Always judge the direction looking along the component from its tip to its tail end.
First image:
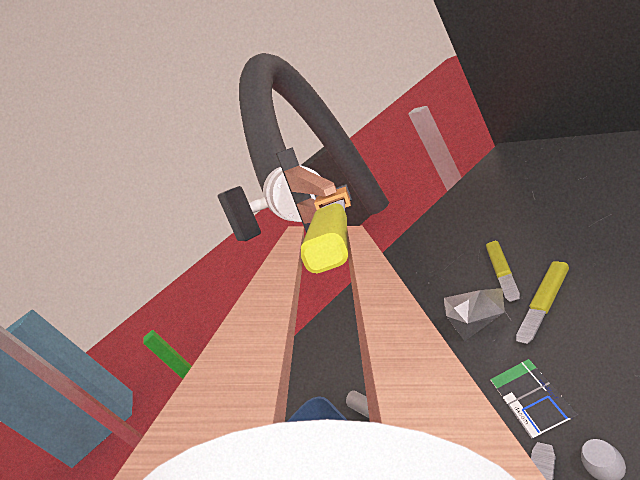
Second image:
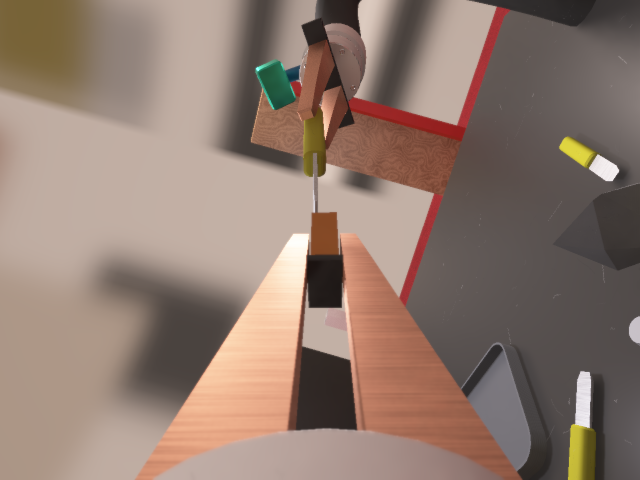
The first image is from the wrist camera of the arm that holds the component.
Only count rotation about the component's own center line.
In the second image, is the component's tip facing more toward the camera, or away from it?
toward

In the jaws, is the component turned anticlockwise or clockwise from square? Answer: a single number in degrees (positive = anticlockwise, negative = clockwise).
-21

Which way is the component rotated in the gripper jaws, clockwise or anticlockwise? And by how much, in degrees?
clockwise, 21°
